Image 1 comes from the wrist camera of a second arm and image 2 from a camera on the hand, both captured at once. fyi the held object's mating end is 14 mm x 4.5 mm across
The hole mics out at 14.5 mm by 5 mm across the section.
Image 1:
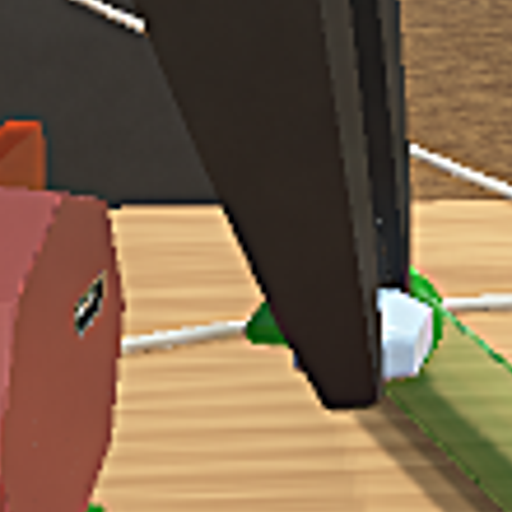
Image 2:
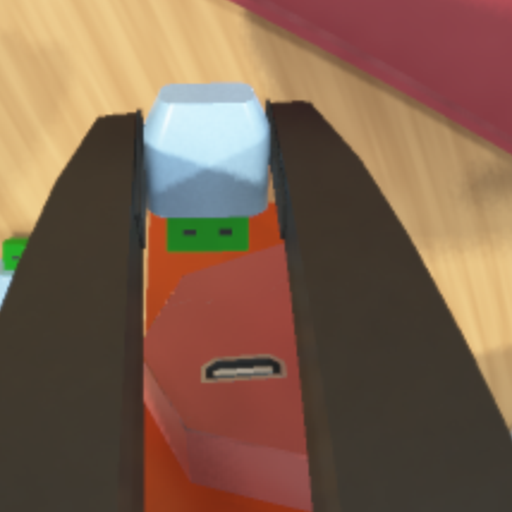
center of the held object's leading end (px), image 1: (256, 319)
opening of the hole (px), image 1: (89, 306)
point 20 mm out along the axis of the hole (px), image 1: (202, 318)
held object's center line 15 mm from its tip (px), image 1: (342, 330)
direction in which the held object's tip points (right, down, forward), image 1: [-0.95, -0.10, 0.30]
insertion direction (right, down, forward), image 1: [-0.97, -0.08, 0.24]
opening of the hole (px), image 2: (243, 367)
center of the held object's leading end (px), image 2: (207, 245)
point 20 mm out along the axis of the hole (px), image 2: (239, 286)
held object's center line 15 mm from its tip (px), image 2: (207, 170)
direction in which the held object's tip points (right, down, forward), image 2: [0.05, 0.85, 0.53]
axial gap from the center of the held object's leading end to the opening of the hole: 28.3 mm
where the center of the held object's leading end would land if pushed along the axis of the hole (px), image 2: (215, 364)
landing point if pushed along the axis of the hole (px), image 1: (99, 302)

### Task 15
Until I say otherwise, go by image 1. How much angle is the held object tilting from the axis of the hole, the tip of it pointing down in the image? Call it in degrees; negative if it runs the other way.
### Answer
-1

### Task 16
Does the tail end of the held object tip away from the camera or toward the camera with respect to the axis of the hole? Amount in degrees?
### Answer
toward, 3°

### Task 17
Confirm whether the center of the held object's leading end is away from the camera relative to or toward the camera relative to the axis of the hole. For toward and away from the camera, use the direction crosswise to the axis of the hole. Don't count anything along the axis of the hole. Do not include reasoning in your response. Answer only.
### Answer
away

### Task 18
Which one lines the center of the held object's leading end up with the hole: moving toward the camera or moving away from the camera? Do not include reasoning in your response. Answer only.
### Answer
toward

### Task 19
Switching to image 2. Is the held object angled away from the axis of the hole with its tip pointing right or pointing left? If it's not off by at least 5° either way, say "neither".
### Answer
neither
